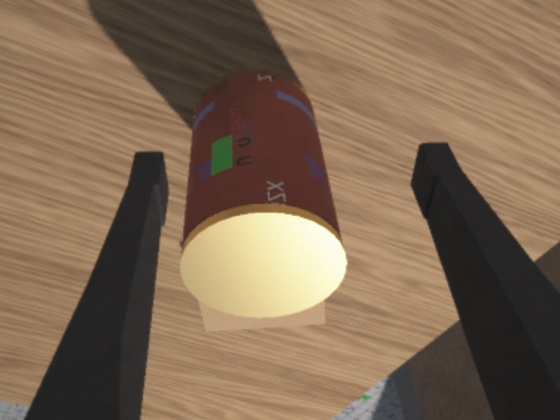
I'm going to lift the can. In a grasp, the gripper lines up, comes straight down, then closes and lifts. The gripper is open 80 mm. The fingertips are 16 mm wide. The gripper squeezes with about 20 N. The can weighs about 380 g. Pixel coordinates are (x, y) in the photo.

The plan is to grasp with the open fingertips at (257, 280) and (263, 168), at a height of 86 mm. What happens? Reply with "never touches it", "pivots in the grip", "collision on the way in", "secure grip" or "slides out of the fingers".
secure grip
